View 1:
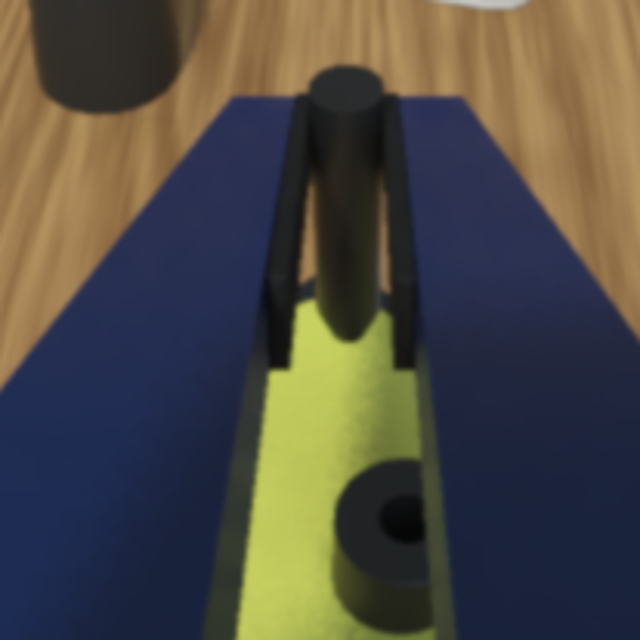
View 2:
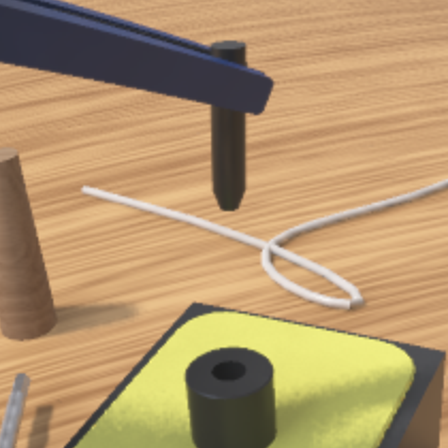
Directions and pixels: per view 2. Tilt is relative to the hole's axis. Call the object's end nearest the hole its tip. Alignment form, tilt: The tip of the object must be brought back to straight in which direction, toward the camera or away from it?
The tip must be brought back 3° away from the camera.

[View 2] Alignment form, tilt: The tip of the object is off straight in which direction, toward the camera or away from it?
The tip is off straight by 3° toward the camera.

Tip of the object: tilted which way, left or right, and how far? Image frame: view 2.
2° to the left

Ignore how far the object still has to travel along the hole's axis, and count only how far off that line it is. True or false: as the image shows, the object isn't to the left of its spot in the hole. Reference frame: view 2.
True

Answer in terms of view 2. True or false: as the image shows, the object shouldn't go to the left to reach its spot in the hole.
False

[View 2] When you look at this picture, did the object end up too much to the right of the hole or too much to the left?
right

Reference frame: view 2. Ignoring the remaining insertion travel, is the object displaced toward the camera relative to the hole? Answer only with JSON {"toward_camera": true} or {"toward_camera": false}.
{"toward_camera": false}
